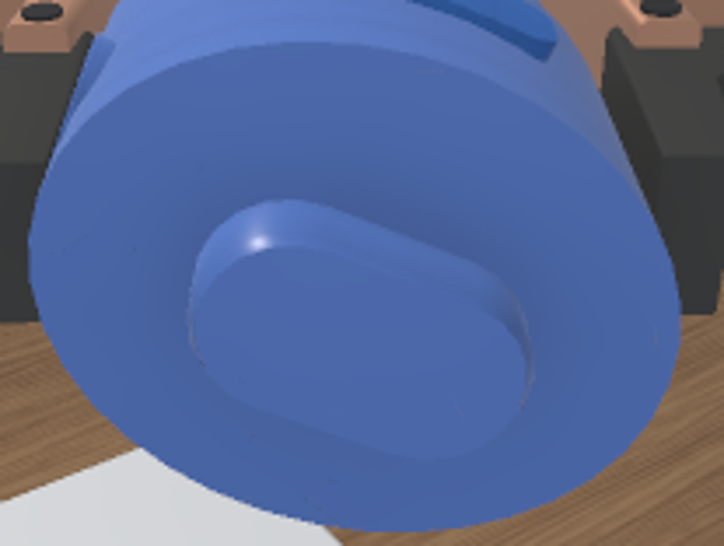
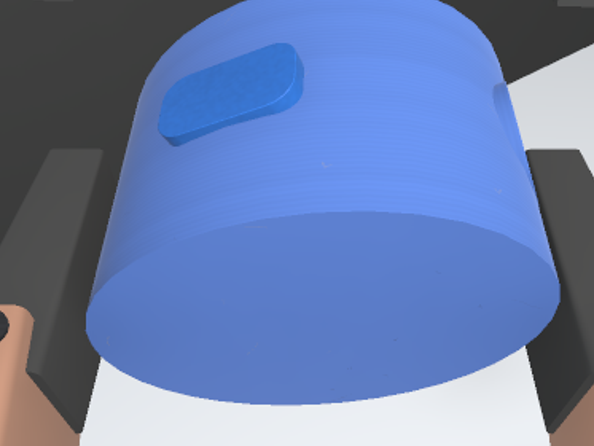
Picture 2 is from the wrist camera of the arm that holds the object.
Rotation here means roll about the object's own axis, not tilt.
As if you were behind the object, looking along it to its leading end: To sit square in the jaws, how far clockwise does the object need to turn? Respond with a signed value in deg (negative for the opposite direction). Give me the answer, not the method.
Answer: 24

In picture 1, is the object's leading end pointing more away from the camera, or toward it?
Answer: toward

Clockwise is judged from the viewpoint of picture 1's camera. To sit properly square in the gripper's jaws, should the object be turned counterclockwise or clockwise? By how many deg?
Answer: counterclockwise, 24 degrees

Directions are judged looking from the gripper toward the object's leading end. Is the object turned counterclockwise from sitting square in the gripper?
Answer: yes

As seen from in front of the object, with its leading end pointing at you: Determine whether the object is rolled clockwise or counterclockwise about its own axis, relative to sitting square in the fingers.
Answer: clockwise
